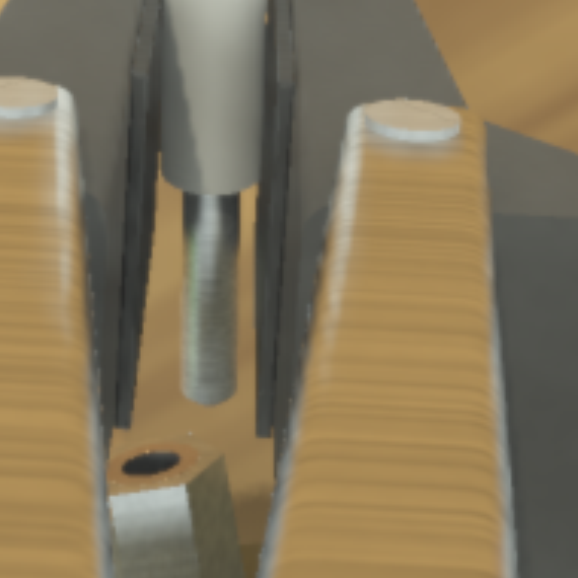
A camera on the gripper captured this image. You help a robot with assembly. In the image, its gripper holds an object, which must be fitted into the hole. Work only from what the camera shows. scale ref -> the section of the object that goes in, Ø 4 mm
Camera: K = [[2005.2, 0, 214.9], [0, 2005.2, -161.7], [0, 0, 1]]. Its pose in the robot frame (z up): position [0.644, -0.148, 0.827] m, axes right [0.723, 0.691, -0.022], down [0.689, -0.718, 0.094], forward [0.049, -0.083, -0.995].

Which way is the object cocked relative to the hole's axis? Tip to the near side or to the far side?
far side

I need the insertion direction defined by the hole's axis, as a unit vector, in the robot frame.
[0.80, -0.60, 0.00]

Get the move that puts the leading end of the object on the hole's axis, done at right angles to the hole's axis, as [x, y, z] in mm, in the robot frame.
[-2.8, -3.8, 1.8]

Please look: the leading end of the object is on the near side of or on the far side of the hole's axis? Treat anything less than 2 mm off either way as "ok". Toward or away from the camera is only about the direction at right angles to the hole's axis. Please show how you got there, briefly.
Tip at (209, 394), hole at (150, 464)
Gap along the axis ≈ 3.7 mm
Pushed straight in, it lands at (217, 443)
Its miss has a component of 7.2 px to the far side
Scale that way ≈ 5.46 px/mm
Offset = 7.2 / 5.46 = 1.3 mm
Answer: ok

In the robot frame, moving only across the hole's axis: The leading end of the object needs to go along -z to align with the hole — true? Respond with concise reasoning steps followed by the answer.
Move right ≈ -4.9 mm, along [0.60, 0.80, -0.10]
Move to the far side ≈ -1.3 mm, along [-0.06, -0.08, -0.99]
z: -4.9 × -0.1 + -1.3 × -0.99 = 1.8 mm
Answer: no
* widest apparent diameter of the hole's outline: 61 px
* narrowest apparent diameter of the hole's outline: 24 px
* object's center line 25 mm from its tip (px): (213, 77)
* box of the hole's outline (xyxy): [120, 451, 180, 477]
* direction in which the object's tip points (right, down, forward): [-0.01, 0.94, 0.33]
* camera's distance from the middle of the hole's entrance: 14.8 cm
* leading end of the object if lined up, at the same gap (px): (142, 413)
